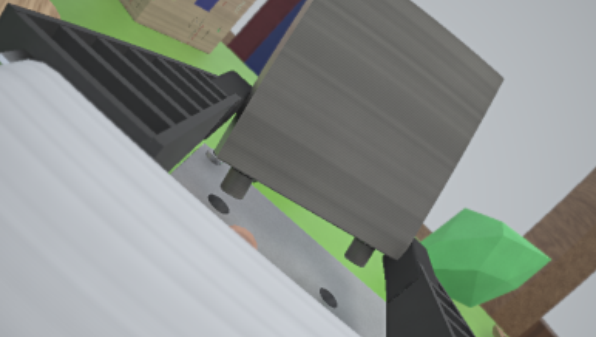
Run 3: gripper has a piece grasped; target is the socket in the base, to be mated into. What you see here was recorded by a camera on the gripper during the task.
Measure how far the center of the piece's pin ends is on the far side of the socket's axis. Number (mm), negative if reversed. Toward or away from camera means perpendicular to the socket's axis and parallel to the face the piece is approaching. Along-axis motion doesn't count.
2.8
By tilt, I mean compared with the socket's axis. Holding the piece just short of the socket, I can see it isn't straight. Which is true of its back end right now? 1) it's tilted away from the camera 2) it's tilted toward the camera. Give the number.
1
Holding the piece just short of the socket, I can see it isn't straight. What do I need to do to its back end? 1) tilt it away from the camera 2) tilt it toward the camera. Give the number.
2
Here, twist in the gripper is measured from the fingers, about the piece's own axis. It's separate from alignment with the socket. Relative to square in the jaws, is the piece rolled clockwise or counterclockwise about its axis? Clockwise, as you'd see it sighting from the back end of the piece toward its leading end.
counterclockwise
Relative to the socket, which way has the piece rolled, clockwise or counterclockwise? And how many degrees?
9.1° counterclockwise
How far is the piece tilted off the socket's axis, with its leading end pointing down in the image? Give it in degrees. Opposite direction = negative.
14.7
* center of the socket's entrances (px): (275, 252)
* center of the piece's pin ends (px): (294, 230)
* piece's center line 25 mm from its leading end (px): (342, 150)
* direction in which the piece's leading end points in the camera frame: [-0.52, 0.85, 0.06]
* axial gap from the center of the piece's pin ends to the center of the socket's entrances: 7.6 mm
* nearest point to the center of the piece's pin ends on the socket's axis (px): (293, 234)
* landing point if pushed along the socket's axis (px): (276, 247)
